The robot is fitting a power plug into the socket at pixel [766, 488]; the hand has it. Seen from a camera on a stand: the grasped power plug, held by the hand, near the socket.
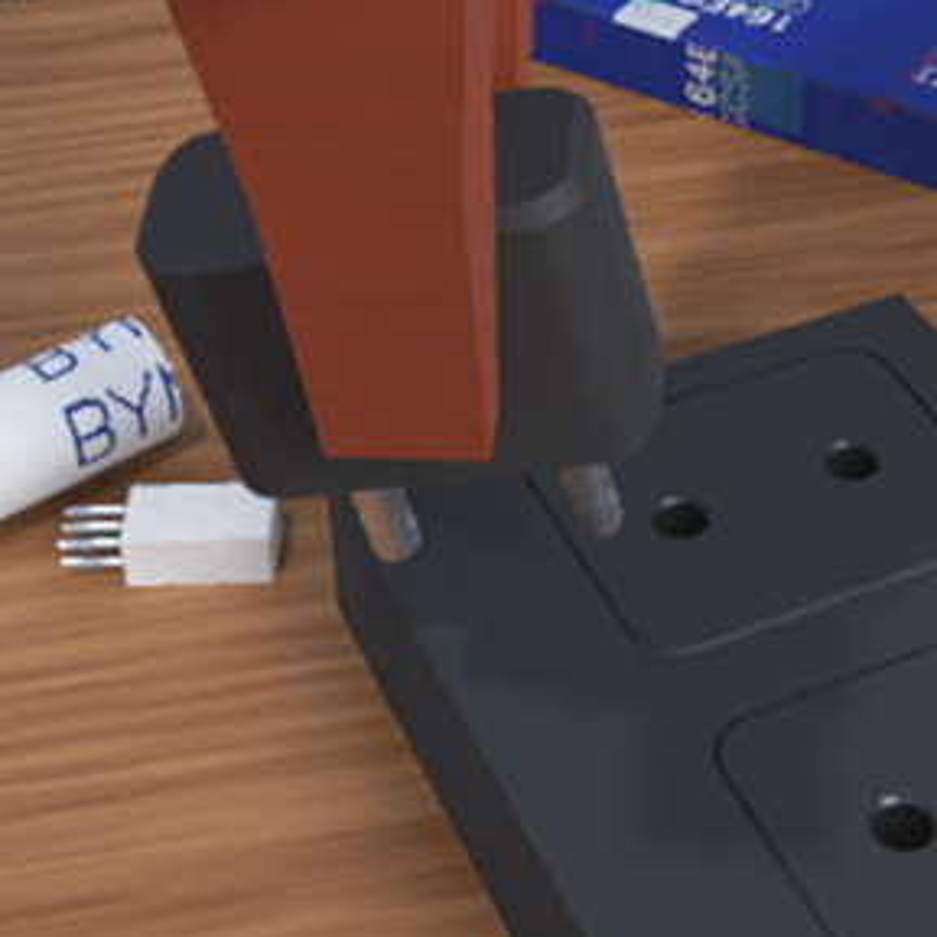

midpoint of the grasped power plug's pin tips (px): (498, 535)
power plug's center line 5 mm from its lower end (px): (485, 499)
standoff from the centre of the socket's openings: 8.5 mm
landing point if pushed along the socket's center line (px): (502, 604)
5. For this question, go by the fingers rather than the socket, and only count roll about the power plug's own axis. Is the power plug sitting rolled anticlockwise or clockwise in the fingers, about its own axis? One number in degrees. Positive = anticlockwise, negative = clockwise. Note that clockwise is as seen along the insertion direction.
-1
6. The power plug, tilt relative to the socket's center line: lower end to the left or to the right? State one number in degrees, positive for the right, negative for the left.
11
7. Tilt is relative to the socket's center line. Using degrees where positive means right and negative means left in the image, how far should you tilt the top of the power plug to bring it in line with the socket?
11°
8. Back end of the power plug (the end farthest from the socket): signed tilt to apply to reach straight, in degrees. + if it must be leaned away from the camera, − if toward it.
7°
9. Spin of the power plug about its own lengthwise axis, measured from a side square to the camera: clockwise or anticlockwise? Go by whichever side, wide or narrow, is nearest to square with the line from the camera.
clockwise
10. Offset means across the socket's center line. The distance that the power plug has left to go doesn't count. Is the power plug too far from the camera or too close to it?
Too close to the camera, by 15.5 mm.
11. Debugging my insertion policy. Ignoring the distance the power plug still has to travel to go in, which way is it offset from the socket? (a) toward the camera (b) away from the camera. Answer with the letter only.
a
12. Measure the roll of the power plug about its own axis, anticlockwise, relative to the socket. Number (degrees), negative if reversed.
-29
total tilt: 14°
